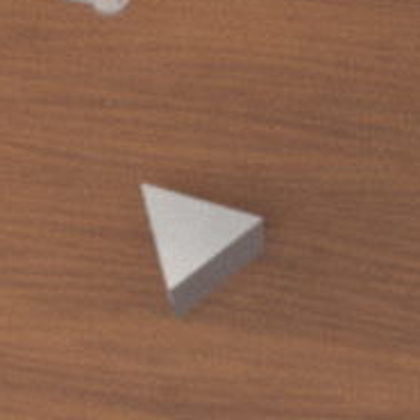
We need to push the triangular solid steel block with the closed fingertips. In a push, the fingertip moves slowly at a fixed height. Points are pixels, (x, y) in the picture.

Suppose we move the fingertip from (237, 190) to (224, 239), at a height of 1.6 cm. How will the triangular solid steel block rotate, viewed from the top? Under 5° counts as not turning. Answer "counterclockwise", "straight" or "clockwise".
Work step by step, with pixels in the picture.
In the picture, it goes mostly down.
The center of mass is at (193, 245).
The push's line passes right of the center of mass.
Pushing down, right of the center of mass, turns it clockwise.
Answer: clockwise
